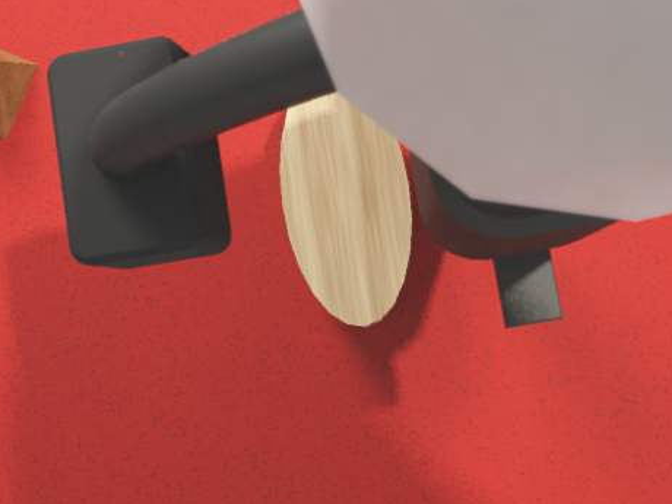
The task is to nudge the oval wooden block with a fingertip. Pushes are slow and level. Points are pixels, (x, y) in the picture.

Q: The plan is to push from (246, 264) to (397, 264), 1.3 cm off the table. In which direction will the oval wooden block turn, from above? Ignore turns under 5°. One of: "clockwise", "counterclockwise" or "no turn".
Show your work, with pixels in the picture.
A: In the picture, it goes mostly right.
The center of mass is at (347, 201).
The push's line passes below the center of mass.
Pushing right, below the center of mass, turns it counterclockwise.
Answer: counterclockwise
